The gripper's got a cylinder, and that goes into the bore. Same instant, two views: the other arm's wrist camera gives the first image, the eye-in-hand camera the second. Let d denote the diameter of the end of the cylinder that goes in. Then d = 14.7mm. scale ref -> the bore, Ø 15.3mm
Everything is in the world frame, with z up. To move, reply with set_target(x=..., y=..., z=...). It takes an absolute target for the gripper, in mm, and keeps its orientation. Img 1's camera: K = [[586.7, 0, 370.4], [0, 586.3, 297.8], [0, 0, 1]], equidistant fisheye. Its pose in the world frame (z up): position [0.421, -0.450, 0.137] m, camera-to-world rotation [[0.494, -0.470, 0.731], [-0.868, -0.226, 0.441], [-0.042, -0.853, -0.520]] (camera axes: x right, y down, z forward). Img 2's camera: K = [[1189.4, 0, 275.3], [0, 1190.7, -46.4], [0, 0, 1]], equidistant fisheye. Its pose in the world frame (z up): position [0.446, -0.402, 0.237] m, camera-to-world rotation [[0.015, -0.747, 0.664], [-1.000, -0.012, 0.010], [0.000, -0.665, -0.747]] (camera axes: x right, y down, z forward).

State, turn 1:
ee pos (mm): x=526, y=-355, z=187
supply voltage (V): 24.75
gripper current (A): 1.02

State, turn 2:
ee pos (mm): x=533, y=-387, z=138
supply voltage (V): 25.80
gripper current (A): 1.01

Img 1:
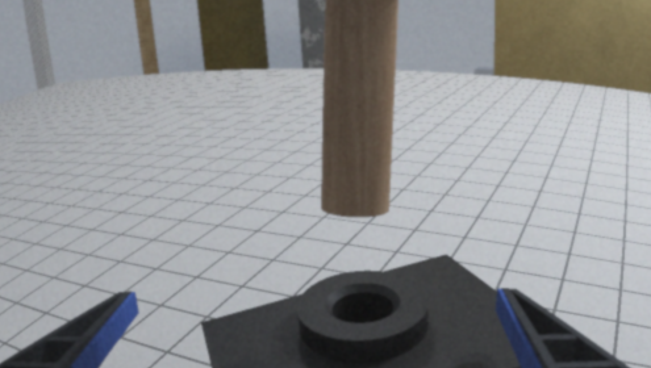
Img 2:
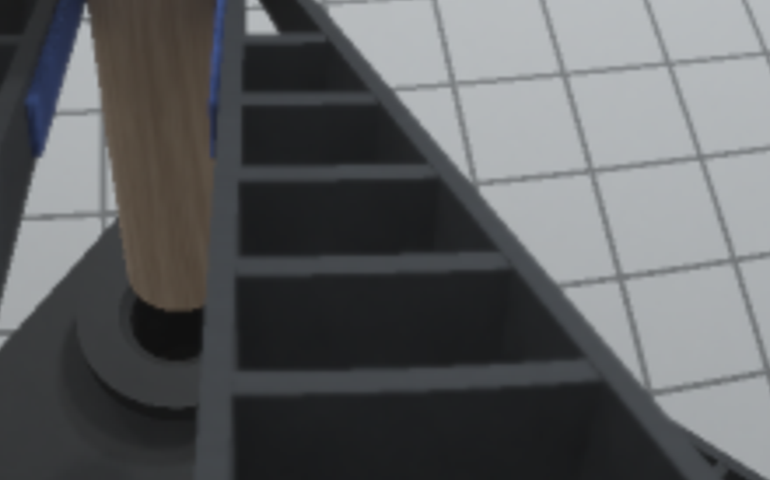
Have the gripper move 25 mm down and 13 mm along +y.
set_target(x=533, y=-374, z=113)

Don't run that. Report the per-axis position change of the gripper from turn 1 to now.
x=7, y=-32, z=-49

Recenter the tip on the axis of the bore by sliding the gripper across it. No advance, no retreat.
set_target(x=538, y=-384, z=138)
